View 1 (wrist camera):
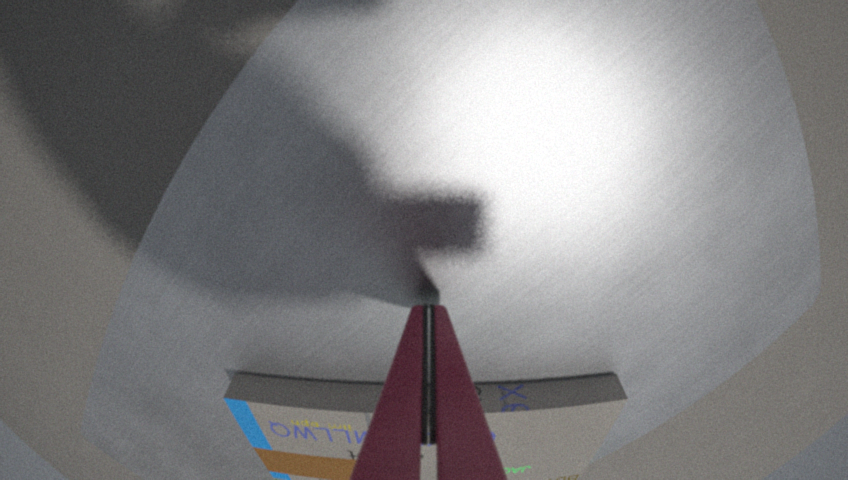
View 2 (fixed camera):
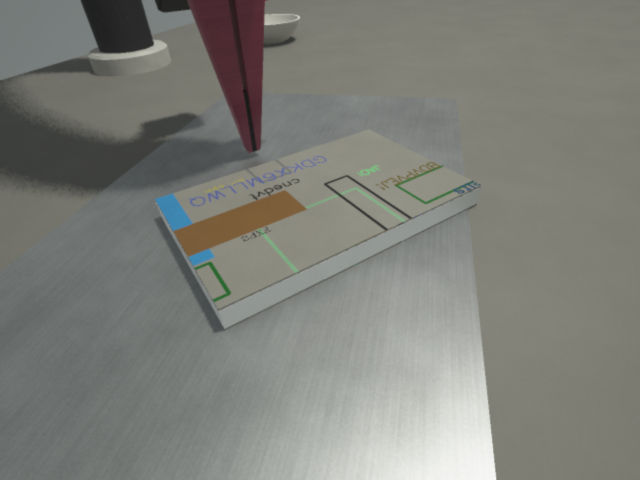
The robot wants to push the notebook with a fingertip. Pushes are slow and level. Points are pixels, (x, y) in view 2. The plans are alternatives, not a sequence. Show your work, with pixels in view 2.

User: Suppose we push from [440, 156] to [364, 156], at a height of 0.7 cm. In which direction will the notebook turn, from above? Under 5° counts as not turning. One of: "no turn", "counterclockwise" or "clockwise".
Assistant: Center of mass: [316, 202]
Looking along the push, its line passes 5.0 cm right of the center of mass.
Pushing on the right turns it counterclockwise.
Answer: counterclockwise

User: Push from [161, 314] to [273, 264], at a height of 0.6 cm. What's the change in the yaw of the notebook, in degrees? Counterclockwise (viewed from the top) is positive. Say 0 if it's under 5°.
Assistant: Center of mass: [316, 202]
Looking along the push, its line passes 3.0 cm right of the center of mass.
Pushing on the right turns it counterclockwise.
Answer: 9
